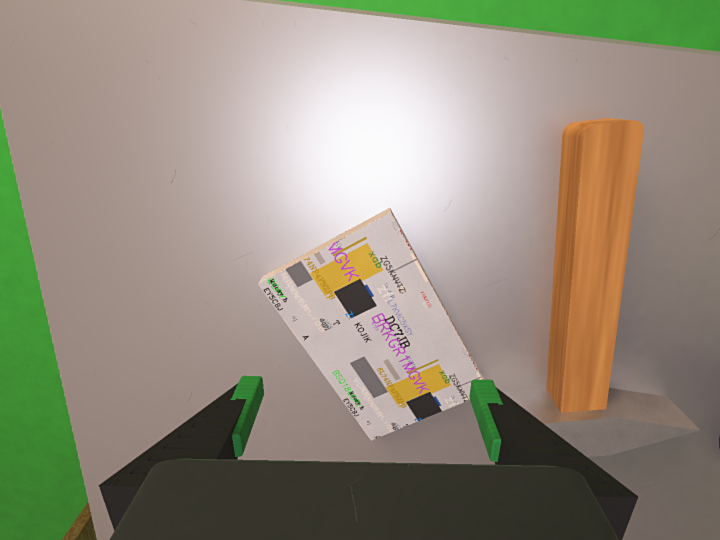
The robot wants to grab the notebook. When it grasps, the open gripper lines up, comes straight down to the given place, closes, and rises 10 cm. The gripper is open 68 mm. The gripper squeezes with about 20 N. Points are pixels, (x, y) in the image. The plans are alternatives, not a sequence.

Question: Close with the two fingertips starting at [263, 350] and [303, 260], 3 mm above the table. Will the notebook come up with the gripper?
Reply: No

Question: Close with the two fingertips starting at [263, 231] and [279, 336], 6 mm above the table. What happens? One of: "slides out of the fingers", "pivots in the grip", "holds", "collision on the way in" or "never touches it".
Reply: slides out of the fingers

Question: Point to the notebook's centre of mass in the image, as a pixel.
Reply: [379, 335]
